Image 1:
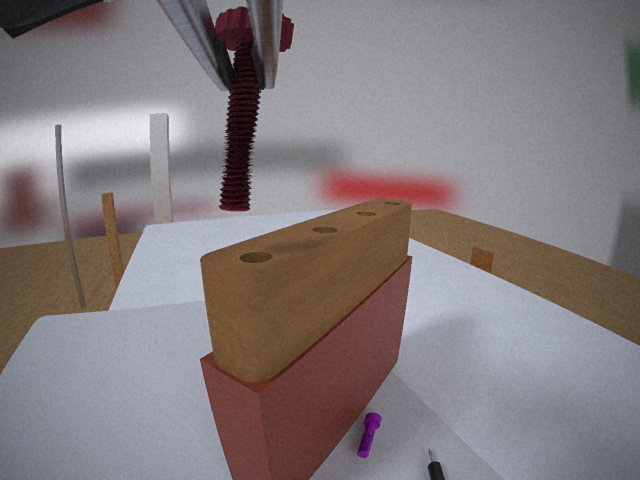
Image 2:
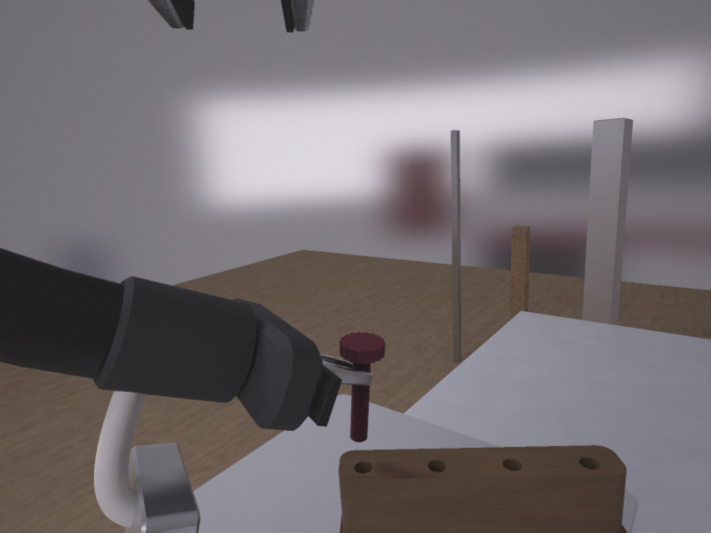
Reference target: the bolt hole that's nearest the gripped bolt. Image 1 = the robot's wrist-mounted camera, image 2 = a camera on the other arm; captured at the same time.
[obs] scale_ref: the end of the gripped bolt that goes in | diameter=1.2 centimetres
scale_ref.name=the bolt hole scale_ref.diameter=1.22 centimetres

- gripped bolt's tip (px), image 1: (234, 209)
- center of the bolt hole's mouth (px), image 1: (256, 257)
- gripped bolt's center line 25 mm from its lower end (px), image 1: (239, 139)
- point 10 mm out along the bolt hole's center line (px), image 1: (254, 230)
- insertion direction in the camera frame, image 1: [-0.02, 0.96, 0.28]
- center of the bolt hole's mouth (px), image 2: (363, 467)
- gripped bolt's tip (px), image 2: (358, 437)
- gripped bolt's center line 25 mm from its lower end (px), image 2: (360, 404)
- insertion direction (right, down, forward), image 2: [0.06, 0.97, 0.23]
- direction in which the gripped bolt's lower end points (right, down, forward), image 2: [-0.03, 0.96, 0.28]
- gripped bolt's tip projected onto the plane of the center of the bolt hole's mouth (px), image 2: (360, 459)
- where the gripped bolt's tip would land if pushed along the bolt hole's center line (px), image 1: (236, 254)
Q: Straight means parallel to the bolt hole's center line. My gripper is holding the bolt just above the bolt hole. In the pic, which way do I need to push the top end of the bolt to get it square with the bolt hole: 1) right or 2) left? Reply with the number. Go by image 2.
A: 2
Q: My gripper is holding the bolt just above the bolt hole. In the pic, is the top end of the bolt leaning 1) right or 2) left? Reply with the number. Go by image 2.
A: 1
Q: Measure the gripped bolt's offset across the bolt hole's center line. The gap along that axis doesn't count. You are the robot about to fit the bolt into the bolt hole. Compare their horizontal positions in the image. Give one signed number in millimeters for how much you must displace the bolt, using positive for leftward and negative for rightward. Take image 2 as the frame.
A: -2 mm
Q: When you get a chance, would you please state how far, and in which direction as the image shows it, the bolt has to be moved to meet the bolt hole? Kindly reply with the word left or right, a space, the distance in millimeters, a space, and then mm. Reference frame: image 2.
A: right 2 mm
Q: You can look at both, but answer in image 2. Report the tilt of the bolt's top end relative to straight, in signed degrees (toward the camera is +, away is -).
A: +2.9°
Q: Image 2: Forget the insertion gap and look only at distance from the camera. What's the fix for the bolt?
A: Move it toward the camera.
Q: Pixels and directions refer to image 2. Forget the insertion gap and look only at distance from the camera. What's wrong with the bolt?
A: Too far from the camera.
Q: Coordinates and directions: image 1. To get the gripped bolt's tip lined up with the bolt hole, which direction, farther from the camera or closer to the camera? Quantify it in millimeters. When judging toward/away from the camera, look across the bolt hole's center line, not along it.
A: 4 mm closer
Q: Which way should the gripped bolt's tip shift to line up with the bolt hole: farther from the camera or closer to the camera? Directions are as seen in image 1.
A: closer
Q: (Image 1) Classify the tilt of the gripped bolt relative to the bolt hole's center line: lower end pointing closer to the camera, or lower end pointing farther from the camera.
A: closer
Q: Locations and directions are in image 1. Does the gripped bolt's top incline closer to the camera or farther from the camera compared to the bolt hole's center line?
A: farther
